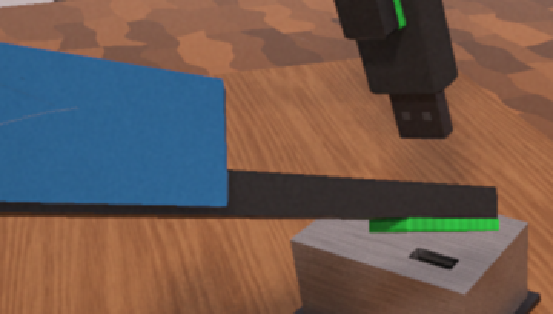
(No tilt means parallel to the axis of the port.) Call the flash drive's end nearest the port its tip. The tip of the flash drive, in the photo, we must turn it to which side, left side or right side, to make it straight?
left
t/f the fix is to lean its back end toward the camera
true
